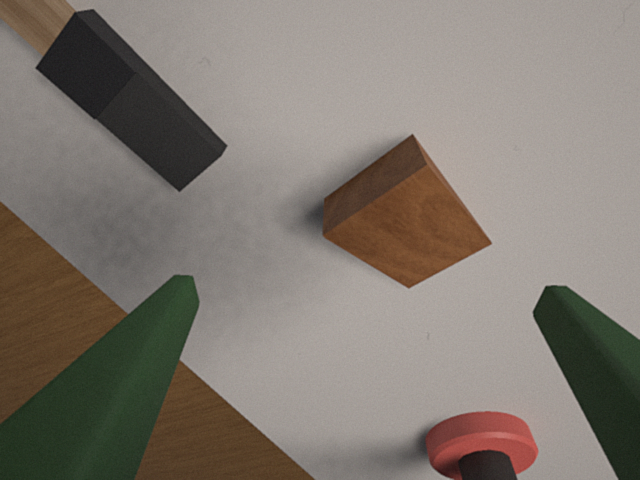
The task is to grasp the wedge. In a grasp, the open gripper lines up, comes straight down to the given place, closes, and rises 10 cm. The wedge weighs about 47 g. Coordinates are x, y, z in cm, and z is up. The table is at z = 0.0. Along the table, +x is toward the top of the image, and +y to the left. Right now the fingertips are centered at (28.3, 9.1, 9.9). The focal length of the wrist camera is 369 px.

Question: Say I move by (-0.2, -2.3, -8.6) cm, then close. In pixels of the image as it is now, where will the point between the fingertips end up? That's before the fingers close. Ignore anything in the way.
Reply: (404, 161)

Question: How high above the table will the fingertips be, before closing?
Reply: 1.4 cm

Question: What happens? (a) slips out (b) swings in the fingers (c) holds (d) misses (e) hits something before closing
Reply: a

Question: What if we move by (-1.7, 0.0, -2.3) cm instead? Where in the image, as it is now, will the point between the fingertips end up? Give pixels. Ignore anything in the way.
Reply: (357, 283)

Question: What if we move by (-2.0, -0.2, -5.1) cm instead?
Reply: (358, 238)

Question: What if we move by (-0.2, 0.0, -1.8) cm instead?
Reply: (361, 255)

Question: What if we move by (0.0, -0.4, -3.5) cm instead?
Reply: (371, 218)
